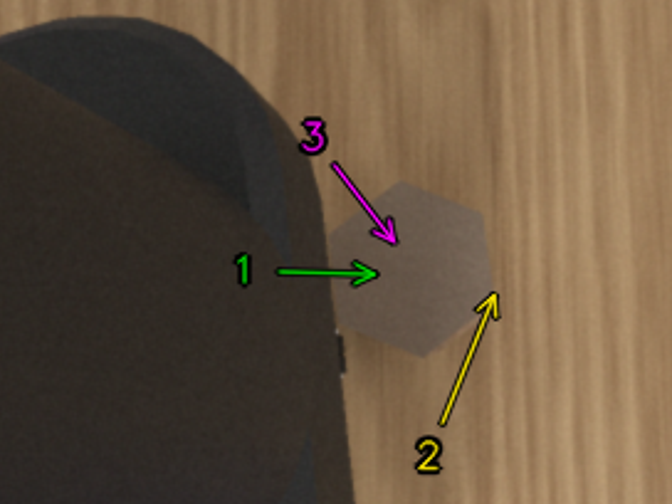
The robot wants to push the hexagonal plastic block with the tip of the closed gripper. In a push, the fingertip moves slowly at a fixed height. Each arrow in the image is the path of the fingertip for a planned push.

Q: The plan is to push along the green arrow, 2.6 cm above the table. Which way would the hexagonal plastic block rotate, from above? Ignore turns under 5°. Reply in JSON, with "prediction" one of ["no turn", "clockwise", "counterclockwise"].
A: {"prediction": "no turn"}
